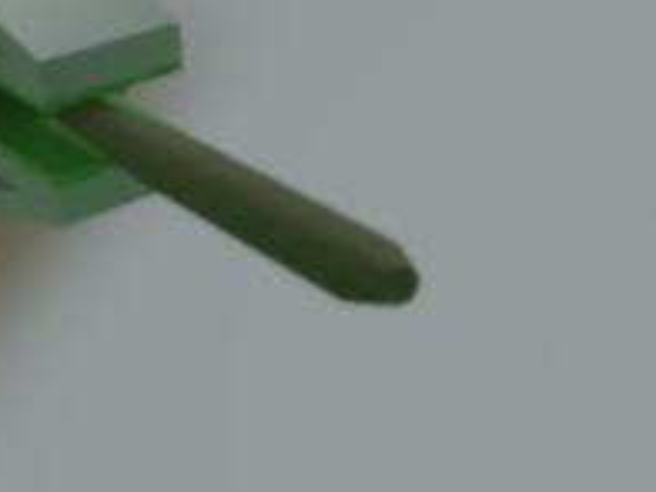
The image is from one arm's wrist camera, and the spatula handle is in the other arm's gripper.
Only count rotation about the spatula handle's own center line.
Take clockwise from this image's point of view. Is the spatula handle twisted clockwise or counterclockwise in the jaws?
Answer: clockwise

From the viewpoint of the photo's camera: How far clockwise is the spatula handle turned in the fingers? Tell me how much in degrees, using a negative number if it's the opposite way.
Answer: 18

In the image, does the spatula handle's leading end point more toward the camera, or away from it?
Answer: toward
